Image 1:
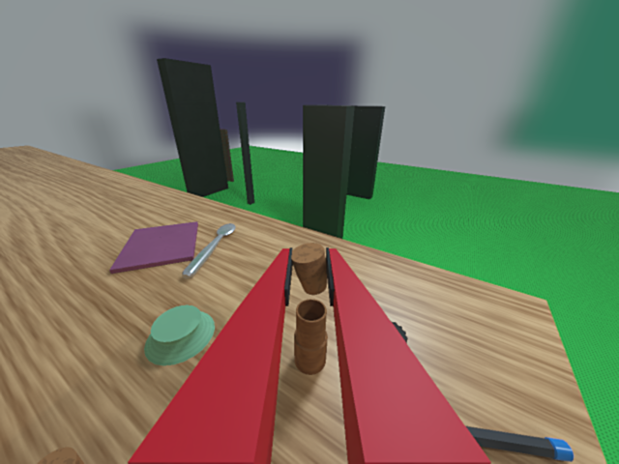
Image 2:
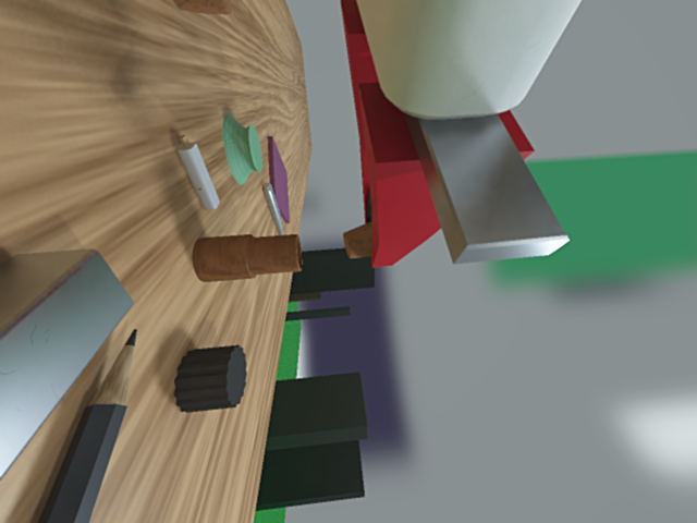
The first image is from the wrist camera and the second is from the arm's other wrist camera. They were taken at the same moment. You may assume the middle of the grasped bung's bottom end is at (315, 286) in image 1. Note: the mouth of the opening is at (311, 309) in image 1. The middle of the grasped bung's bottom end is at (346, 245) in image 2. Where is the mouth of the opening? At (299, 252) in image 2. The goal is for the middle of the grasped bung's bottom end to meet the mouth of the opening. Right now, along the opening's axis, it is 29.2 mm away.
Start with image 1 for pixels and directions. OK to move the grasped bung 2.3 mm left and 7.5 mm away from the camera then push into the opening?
No. Swing the grasped bung's back end 11° right, pivoting on its leading end. Then make that move, and guide it straight in.

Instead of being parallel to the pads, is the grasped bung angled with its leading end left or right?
right
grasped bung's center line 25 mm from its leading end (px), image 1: (308, 255)
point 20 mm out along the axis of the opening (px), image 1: (311, 289)
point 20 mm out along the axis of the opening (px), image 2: (331, 250)
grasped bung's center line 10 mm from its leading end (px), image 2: (362, 241)
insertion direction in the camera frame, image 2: [-1.00, 0.08, -0.06]
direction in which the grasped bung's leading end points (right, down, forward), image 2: [-0.96, 0.26, -0.14]
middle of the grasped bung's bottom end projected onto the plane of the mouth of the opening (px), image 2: (297, 249)
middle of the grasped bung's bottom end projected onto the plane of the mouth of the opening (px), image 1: (314, 317)

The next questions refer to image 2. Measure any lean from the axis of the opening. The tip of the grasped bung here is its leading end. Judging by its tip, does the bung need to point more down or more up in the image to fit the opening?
up

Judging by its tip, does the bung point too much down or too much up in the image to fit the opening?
down
